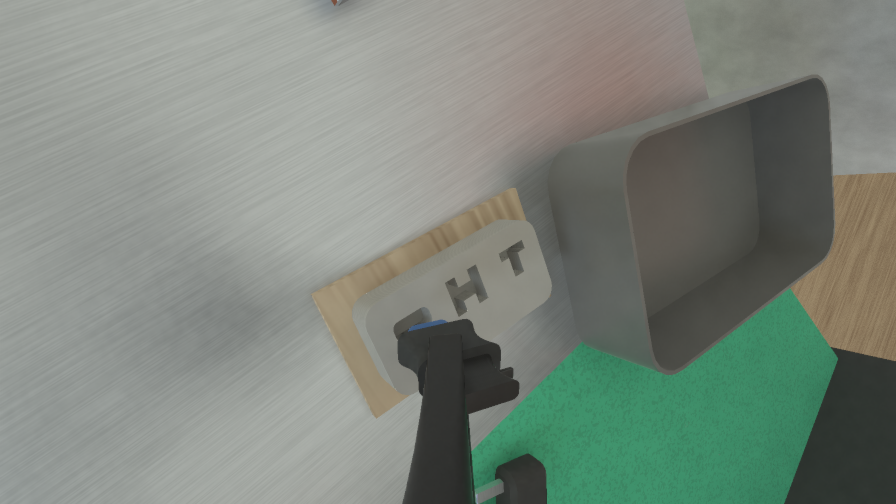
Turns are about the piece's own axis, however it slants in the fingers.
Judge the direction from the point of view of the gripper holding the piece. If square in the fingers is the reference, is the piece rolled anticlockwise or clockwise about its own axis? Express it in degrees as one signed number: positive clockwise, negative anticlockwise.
6
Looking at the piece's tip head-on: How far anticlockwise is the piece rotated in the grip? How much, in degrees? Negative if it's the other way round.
6
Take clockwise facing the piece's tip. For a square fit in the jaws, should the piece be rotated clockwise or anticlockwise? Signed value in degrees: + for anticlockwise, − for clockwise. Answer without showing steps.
-6
